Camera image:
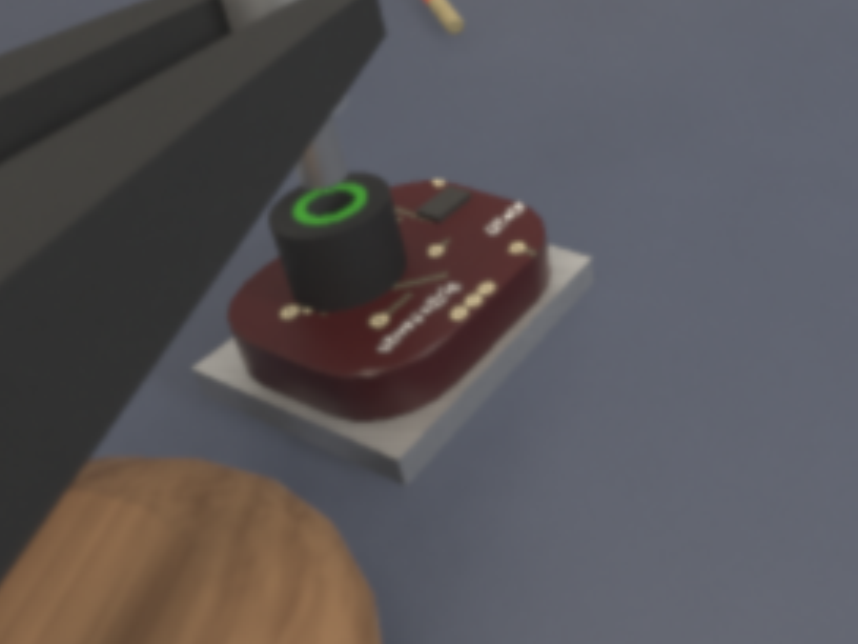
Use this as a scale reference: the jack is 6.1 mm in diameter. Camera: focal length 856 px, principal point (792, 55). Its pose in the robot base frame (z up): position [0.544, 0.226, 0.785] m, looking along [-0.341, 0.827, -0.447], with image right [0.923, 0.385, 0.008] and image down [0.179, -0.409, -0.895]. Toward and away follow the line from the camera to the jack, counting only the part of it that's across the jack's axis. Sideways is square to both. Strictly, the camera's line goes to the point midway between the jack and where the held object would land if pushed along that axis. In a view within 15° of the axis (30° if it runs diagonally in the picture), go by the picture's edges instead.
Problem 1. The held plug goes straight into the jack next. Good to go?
Yes. It's lined up and straight, so guide it straight in.

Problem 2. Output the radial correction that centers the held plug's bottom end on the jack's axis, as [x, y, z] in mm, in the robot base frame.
[-0.2, 0.0, 0.0]

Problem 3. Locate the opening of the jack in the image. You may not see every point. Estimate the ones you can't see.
(330, 203)

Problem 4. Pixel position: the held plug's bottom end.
(325, 181)

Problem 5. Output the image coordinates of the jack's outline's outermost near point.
(334, 215)

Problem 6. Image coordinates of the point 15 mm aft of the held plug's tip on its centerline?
(296, 79)

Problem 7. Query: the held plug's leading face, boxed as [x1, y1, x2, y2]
[309, 173, 342, 190]

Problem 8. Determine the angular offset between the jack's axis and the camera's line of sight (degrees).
58

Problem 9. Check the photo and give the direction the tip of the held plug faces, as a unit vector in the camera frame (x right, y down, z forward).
[-0.01, 0.89, 0.45]

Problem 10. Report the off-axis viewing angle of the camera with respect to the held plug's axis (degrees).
59

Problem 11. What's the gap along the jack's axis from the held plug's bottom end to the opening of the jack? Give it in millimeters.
3 mm

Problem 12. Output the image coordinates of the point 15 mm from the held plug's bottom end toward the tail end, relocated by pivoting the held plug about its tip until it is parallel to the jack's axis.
(296, 79)

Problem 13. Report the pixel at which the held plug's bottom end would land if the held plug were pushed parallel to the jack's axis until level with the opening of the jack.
(331, 203)
